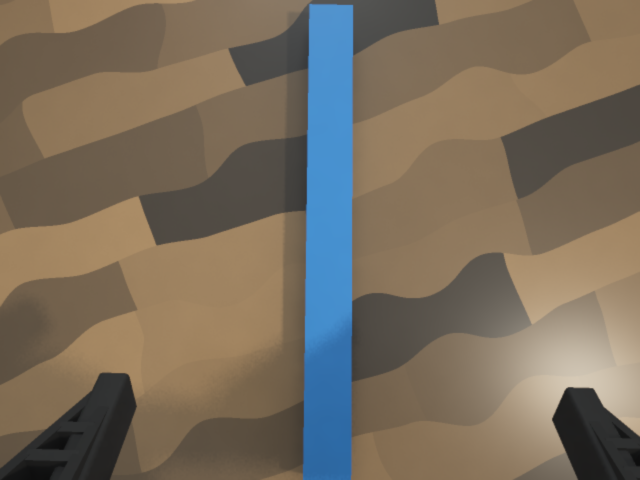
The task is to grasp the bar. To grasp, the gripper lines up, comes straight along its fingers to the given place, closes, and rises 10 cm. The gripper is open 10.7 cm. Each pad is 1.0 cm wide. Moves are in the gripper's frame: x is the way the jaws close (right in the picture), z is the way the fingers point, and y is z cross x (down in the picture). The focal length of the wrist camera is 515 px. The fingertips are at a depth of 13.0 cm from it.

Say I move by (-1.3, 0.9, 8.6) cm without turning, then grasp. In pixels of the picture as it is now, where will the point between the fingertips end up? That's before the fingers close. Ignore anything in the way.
(305, 237)

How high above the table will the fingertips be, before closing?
1.2 cm

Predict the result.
It's held firmly, and lifts cleanly.

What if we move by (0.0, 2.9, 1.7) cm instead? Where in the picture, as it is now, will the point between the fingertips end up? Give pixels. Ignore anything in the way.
(338, 414)

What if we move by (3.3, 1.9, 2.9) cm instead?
(441, 365)

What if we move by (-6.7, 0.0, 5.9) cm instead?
(148, 252)

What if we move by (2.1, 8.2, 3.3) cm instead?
(383, 468)

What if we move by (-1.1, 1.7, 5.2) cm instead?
(308, 307)

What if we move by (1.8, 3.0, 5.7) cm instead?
(383, 328)

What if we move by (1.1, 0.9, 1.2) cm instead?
(381, 386)
